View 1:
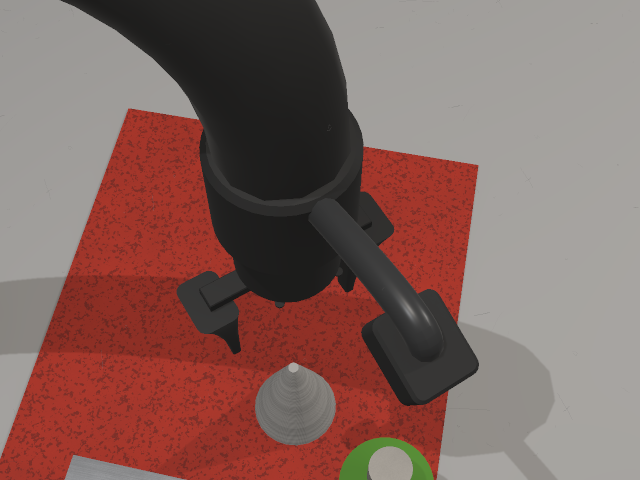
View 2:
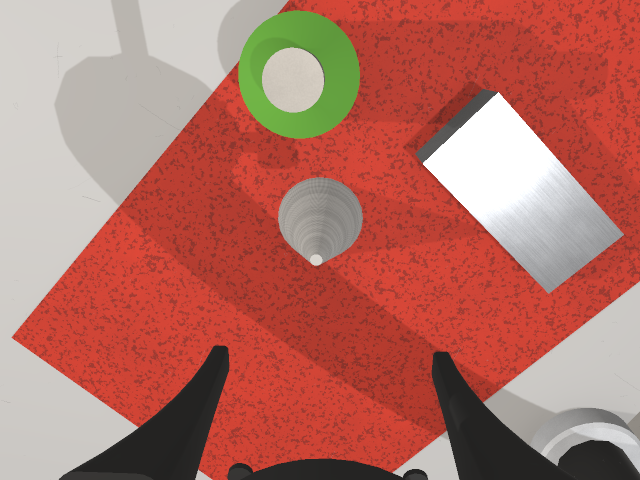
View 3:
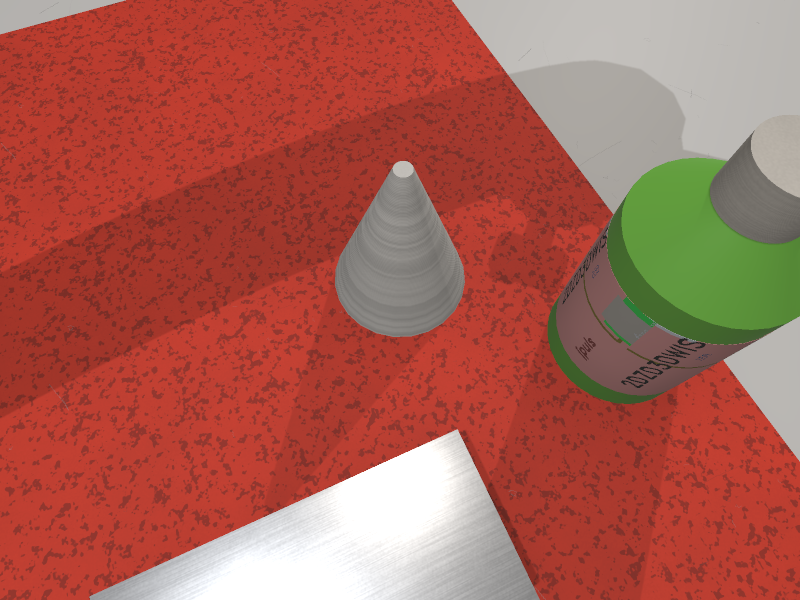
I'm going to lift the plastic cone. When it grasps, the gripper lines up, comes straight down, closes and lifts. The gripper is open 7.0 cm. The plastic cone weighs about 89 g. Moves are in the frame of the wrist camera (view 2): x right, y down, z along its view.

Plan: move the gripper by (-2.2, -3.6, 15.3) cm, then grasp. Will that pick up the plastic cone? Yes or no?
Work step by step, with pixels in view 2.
Open fingertips: (237, 247) and (345, 249)
Their height above the table: 6.1 cm
Way in: clear.
The fingers overlap it by 2.1 cm from their tips.
Width at the pads: 2.1 cm
Once gripped, the pads press on it about 20° from head-on.
Weight: about 89 g
Center of mass: (319, 228), 0.1 cm horizontally from the middle of where it's gripped
The pads can hold that.
Answer: Yes

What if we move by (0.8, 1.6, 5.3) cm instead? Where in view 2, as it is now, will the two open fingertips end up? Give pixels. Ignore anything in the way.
(266, 366) and (423, 370)

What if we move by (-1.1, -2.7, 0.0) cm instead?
(197, 280) and (400, 285)

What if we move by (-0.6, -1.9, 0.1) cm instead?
(213, 301) and (415, 306)

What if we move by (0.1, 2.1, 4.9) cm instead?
(251, 379) and (410, 383)

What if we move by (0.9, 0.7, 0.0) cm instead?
(254, 379) and (457, 384)

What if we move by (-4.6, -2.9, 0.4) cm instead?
(100, 274) and (297, 279)
